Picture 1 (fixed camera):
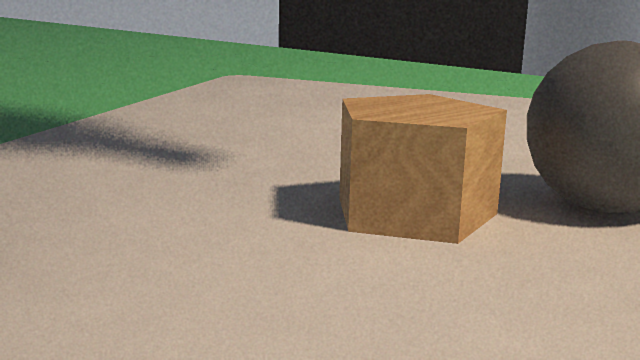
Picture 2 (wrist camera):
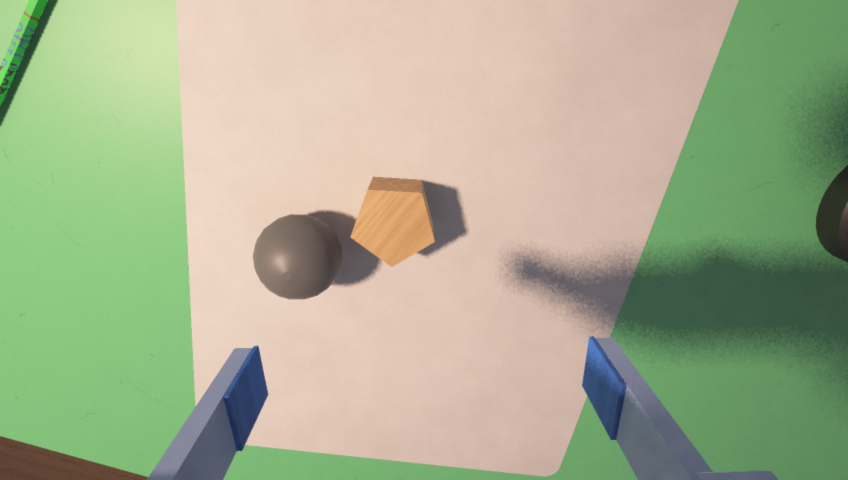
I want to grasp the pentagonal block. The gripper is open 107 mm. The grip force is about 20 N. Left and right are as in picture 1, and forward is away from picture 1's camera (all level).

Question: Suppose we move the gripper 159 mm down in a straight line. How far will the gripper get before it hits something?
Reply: About 121 mm
